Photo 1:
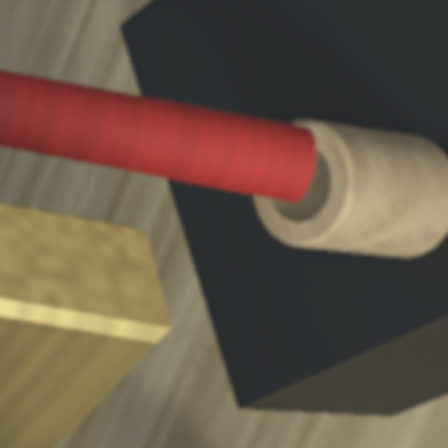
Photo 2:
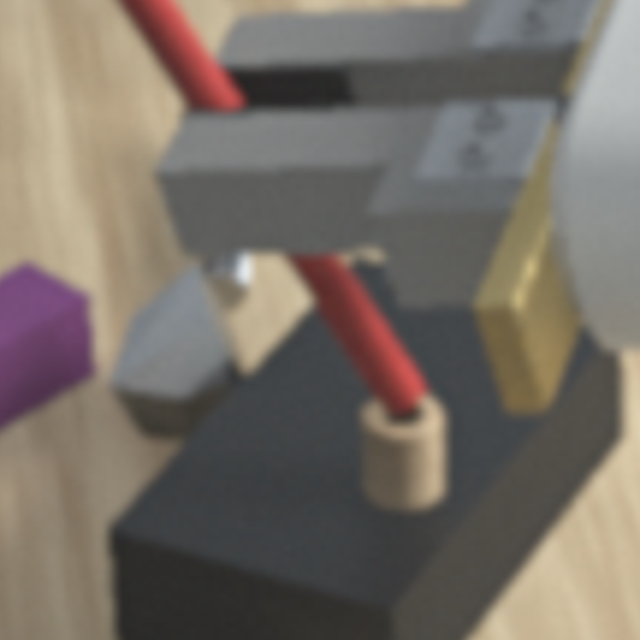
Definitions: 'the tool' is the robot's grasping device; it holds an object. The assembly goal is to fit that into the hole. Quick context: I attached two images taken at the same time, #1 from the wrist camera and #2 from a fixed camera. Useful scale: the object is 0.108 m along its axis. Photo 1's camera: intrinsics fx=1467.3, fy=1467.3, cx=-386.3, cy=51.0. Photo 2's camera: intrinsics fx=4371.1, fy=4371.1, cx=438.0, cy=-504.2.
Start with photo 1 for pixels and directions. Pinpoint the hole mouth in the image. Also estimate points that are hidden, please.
[298, 182]
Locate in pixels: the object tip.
[298, 164]
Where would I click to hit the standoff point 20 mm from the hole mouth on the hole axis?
[124, 161]
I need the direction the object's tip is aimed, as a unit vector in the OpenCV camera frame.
[0.98, 0.19, -0.06]
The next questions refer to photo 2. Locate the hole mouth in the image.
[401, 413]
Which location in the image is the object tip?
[402, 396]
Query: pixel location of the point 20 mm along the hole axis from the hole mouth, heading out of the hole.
[396, 298]
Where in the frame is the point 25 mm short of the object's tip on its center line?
[329, 284]
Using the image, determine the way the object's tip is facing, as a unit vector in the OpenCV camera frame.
[0.42, 0.76, 0.50]
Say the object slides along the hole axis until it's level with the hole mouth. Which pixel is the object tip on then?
[402, 405]
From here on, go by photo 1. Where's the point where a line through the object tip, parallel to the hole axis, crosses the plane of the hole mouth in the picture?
[312, 166]
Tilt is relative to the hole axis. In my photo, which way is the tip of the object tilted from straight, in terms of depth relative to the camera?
Toward the camera
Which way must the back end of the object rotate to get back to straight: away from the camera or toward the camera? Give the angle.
Toward the camera, 24.9°
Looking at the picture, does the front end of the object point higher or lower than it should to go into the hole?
lower
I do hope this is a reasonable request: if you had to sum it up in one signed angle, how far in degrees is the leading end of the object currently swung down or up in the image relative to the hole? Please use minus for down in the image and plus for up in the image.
-3.7°
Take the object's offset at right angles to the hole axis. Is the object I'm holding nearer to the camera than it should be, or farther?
It's nearer than it should be.
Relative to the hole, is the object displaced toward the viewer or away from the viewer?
Toward the viewer
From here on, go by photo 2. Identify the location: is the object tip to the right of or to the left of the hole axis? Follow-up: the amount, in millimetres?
right, 0.3 mm
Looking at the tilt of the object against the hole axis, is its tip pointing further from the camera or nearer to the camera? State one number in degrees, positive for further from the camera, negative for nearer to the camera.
9.6
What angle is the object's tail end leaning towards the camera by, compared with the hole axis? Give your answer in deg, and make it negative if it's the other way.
9.6
